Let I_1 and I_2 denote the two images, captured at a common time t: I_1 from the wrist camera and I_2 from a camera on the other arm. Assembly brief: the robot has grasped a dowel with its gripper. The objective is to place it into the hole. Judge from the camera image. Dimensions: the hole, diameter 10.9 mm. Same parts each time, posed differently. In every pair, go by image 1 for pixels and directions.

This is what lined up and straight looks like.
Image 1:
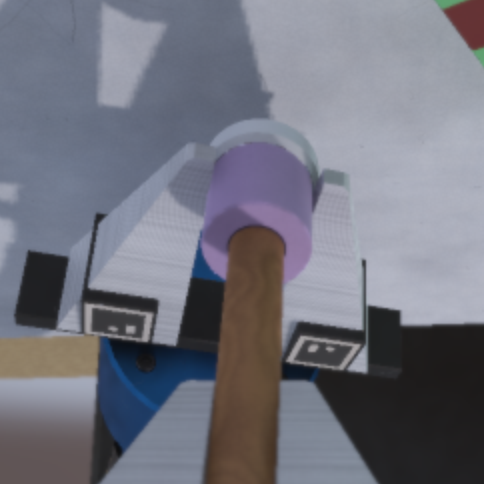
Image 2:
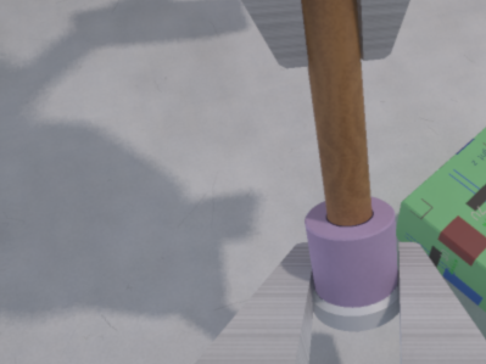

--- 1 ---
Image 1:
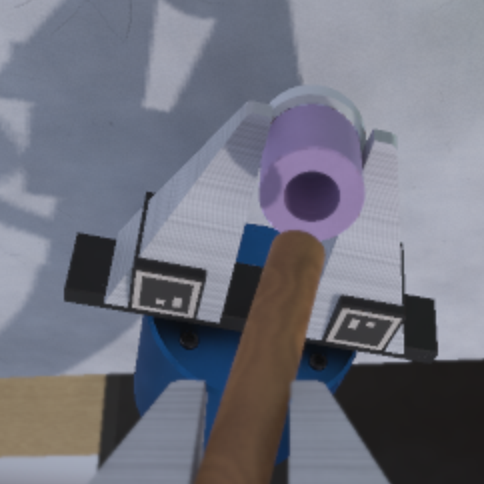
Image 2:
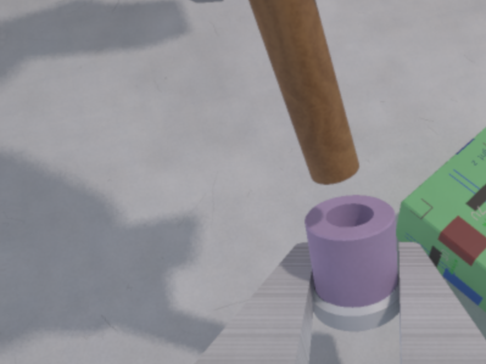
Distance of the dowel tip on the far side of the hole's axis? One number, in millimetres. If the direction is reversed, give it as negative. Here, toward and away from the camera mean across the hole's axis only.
+4.0
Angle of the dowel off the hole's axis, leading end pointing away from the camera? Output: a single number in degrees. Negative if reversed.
-5
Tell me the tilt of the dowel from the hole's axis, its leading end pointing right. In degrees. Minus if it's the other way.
+10
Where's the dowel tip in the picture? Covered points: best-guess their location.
(298,252)
